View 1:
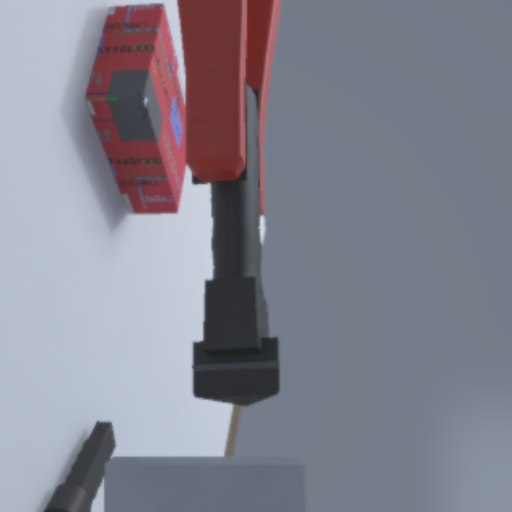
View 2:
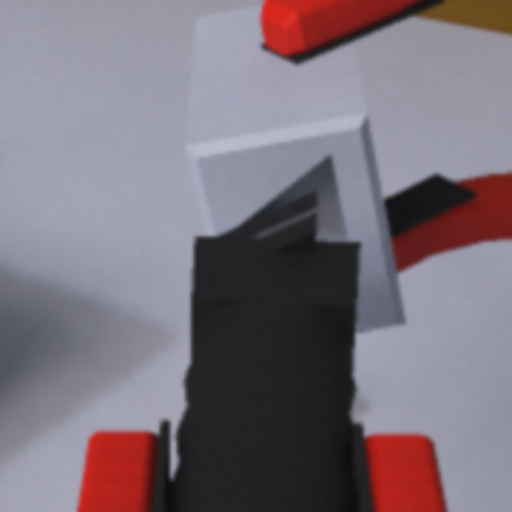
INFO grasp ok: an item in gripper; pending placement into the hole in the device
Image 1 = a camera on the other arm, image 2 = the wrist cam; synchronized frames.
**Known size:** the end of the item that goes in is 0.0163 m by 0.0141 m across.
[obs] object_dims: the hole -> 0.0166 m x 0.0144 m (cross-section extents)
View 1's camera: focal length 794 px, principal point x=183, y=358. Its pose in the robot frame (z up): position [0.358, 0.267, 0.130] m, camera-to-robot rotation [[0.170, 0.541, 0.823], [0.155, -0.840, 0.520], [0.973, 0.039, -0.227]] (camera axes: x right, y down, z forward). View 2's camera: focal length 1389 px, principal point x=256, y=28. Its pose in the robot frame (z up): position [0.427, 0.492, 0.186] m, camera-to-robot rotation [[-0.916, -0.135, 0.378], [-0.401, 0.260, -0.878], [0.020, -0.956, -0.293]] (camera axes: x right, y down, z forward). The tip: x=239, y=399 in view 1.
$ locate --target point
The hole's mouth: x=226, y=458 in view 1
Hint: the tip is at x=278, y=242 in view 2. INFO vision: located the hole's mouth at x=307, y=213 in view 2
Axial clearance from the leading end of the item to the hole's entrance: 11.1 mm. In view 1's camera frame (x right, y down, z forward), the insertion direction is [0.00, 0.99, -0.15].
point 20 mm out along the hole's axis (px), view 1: x=226, y=350
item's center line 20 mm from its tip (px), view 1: x=237, y=298
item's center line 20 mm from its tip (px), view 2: x=273, y=331
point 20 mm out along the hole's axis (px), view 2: x=314, y=291
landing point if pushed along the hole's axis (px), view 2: x=276, y=201
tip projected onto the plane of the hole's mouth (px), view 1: x=240, y=458
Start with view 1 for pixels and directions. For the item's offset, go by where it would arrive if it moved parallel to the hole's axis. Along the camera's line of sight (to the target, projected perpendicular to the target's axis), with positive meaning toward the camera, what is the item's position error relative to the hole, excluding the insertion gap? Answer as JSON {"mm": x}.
{"mm": -4}
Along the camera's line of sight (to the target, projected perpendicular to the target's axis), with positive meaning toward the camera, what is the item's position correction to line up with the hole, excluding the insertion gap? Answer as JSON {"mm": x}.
{"mm": 4}
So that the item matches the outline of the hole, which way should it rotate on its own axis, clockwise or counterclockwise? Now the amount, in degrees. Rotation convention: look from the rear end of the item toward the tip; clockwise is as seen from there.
12° counterclockwise
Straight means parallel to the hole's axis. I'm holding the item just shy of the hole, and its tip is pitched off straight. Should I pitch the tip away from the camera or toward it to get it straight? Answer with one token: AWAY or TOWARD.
AWAY
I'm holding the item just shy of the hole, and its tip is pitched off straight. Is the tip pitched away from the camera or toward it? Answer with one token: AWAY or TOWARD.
TOWARD
